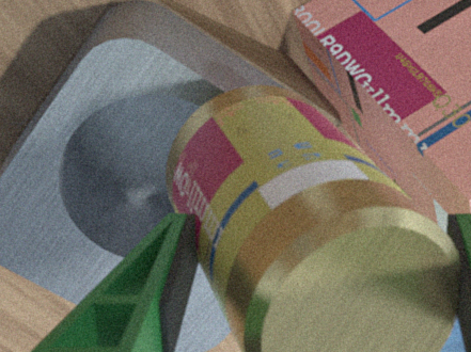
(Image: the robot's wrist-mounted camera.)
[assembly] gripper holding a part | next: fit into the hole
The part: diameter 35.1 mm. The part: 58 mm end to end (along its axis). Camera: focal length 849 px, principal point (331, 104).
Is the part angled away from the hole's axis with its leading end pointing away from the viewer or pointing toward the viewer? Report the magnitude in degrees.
2 deg away
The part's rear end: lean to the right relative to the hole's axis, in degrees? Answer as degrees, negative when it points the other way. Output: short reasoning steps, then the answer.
Leading end at (249, 163)
50 mm back along its center line: (343, 292)
If it were straight, that would be at (260, 305)
The difference has a component of 83.2 px to the right
At about 6.57 px/mm, that's 83.2 / 6.57 = 12.7 mm
Its rear end leans asin(12.7 / 50) = 15° that way, so its leading end points to the left
So: 15
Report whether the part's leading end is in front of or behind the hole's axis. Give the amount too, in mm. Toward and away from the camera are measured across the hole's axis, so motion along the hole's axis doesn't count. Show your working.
Leading end at (249, 163), hole at (154, 181)
Gap along the axis ≈ 5.8 mm
Pushed straight in, it lands at (248, 151)
Its miss has a component of 33.3 px toward the viewer
Scale that way ≈ 4.31 px/mm
Offset = 33.3 / 4.31 = 7.7 mm
So: 7.7 mm in front
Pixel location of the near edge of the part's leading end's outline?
(253, 91)
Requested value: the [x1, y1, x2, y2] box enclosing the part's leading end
[173, 92, 320, 231]
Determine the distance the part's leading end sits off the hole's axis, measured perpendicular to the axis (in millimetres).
20.7
